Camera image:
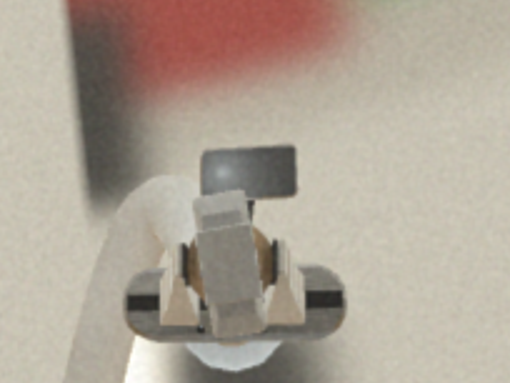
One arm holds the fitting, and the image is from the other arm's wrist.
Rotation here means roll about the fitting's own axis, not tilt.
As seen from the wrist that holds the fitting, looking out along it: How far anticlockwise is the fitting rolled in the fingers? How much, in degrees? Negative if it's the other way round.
-7.9
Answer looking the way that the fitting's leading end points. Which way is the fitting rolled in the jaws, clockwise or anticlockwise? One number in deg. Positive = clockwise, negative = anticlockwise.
7.9
